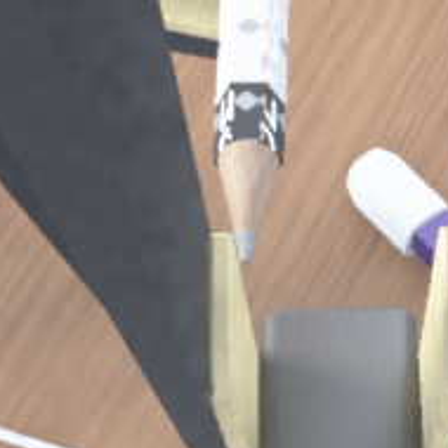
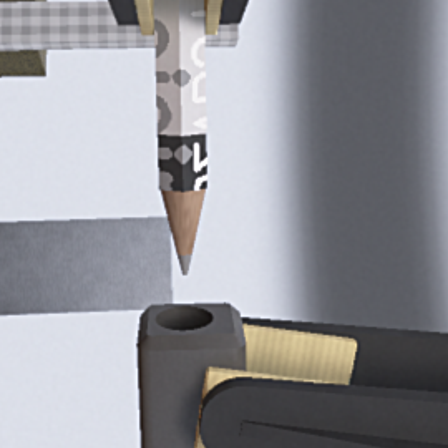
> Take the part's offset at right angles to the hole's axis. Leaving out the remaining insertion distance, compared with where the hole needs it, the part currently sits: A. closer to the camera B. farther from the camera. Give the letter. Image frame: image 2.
A
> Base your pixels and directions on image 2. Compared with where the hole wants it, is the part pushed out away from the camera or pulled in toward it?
Pulled in
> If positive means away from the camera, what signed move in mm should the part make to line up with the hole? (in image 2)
+13.4 mm
